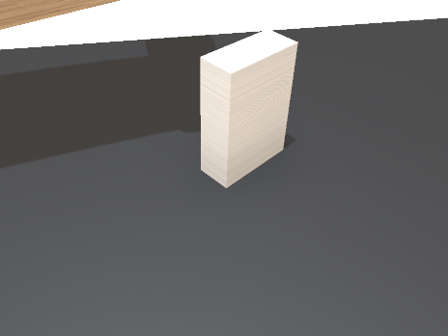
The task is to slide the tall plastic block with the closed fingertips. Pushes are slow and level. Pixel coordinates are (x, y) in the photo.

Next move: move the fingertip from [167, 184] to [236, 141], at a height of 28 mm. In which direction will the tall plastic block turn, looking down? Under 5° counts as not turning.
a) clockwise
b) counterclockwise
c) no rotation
b
